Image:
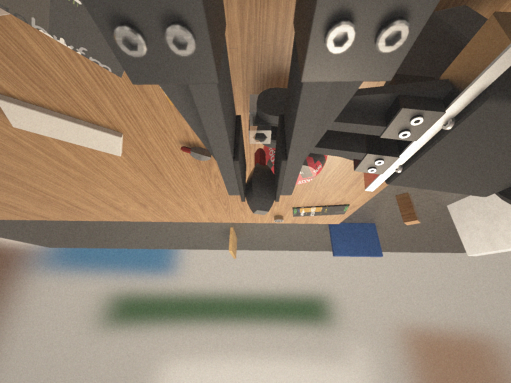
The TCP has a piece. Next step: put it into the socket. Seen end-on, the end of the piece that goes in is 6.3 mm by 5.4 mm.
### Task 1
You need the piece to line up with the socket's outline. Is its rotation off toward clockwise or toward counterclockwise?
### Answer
It's off toward clockwise.
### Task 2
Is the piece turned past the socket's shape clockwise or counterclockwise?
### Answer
clockwise
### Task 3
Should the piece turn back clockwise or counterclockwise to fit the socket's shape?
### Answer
counterclockwise
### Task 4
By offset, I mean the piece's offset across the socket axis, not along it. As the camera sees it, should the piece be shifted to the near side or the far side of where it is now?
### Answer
the near side
